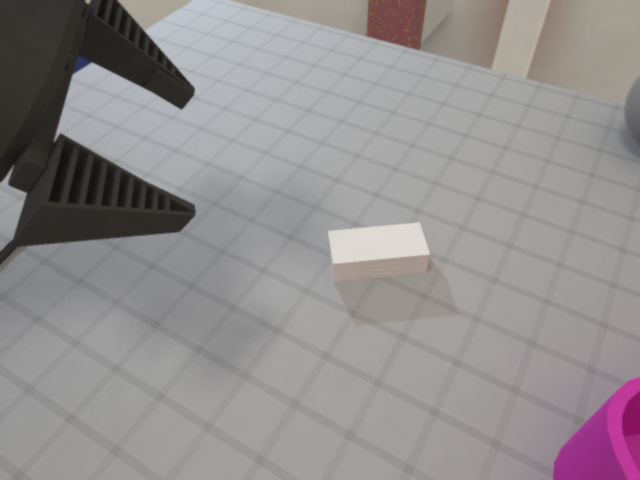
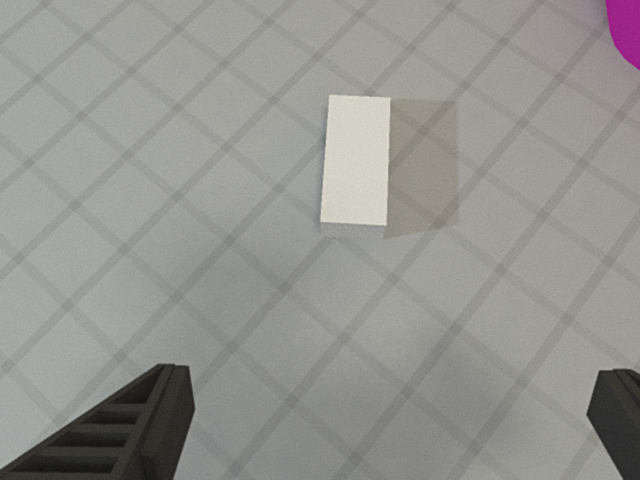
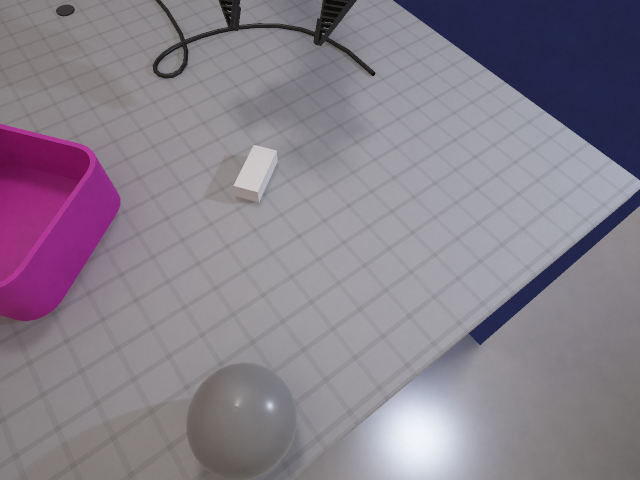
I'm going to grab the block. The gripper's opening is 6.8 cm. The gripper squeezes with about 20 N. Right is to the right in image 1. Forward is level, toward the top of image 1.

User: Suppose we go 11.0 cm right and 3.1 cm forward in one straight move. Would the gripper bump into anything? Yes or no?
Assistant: No
